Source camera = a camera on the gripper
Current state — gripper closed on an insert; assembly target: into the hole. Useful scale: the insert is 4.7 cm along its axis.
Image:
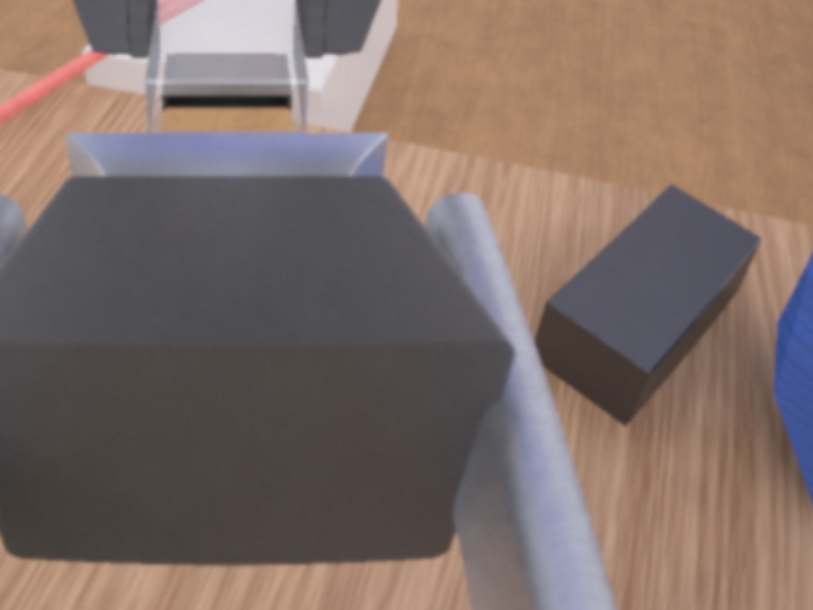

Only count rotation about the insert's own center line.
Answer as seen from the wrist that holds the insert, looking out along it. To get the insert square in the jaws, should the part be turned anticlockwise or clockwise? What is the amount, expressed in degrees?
0°
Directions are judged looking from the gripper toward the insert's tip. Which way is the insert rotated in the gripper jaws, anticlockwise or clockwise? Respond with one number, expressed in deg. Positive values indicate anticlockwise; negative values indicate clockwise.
0
